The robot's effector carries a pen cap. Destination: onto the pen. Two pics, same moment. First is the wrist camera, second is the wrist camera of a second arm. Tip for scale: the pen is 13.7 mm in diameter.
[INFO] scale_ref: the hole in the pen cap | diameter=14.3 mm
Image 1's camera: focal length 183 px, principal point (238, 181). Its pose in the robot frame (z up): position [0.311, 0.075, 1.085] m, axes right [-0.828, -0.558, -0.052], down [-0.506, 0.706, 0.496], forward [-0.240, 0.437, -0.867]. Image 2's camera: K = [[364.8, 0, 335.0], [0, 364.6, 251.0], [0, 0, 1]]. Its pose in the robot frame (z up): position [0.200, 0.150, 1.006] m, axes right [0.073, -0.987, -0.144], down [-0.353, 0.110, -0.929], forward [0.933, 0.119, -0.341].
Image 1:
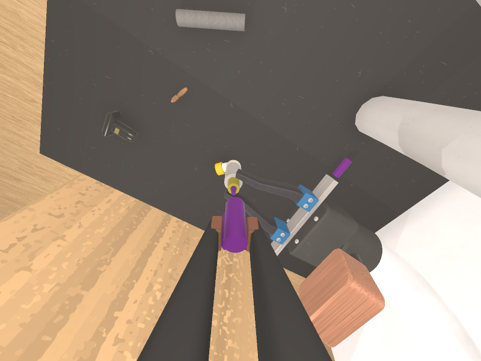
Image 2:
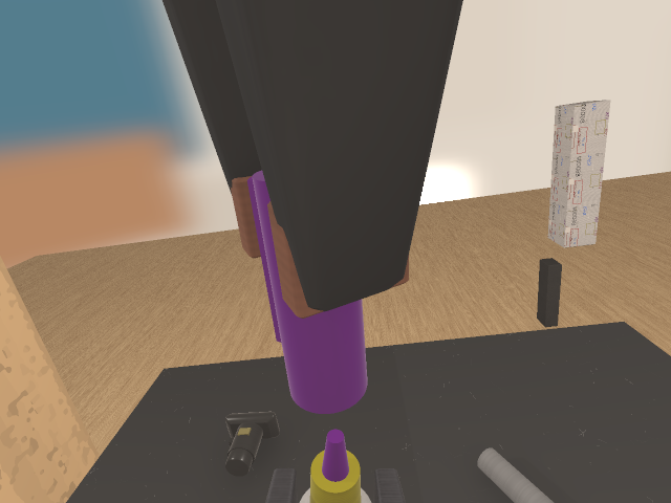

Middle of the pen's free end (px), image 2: (335, 436)
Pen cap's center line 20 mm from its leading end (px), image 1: (235, 219)
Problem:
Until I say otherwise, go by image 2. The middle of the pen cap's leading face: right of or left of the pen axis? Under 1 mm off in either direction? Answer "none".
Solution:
Left
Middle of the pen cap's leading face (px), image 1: (235, 204)
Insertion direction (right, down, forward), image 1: [-0.03, -0.39, 0.92]
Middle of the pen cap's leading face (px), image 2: (328, 383)
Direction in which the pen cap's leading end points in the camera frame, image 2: [0.09, 0.92, 0.39]
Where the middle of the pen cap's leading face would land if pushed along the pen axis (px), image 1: (234, 195)
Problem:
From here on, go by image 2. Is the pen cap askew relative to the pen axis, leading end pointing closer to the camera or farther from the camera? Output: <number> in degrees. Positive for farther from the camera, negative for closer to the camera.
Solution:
+2
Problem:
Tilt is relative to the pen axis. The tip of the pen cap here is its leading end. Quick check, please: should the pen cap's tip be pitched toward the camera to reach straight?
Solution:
Yes
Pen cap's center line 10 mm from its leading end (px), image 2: (324, 346)
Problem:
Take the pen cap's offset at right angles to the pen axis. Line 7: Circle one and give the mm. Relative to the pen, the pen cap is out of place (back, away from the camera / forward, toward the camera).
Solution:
Forward, toward the camera, 2.3 mm
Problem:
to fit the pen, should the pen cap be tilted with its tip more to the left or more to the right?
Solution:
left
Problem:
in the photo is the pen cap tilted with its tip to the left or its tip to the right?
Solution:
right
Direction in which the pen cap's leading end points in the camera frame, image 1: [-0.02, -0.48, 0.88]
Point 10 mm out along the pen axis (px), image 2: (335, 403)
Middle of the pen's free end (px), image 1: (233, 193)
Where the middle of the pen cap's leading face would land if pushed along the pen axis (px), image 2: (329, 444)
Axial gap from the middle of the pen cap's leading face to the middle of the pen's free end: 17.5 mm
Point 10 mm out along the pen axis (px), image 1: (233, 198)
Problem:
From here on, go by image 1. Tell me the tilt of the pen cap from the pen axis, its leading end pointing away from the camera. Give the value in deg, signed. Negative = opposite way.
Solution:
-6
